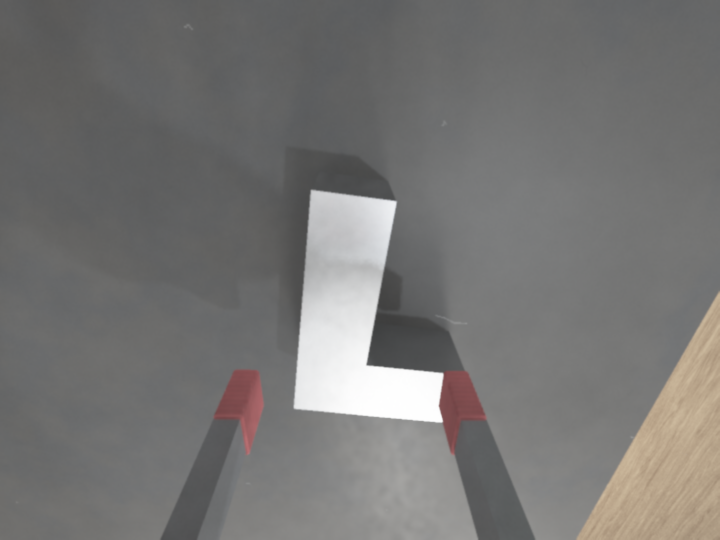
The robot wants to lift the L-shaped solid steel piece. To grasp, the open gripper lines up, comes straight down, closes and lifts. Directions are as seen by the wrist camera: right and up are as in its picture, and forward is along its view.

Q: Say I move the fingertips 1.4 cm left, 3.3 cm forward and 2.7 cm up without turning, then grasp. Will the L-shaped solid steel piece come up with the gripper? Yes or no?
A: Yes

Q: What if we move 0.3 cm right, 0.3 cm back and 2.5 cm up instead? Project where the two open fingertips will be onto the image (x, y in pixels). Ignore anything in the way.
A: (267, 317) and (449, 319)
